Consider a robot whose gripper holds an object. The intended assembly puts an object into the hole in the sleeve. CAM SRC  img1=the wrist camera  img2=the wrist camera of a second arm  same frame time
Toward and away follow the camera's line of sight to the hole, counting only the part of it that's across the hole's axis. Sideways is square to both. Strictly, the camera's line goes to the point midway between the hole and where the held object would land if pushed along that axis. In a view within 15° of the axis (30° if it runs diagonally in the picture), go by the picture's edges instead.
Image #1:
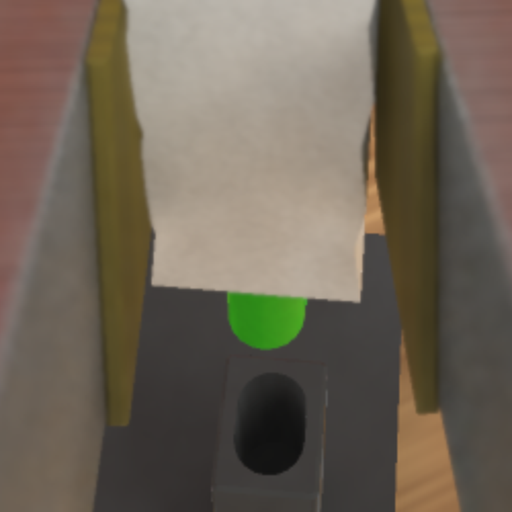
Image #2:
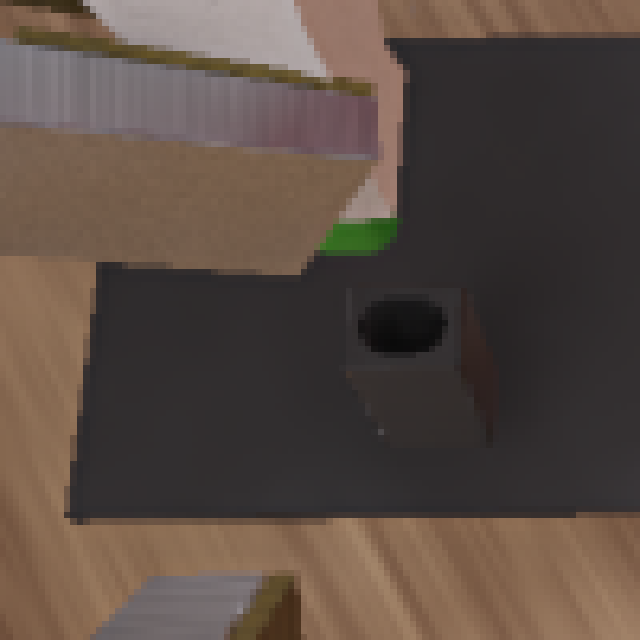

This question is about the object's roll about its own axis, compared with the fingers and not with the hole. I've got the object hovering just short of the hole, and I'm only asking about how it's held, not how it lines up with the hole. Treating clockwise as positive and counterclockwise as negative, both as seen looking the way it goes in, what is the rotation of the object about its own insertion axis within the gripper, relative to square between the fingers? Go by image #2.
7°
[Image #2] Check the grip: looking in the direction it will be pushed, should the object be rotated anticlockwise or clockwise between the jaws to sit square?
It should be rotated anticlockwise between the jaws.
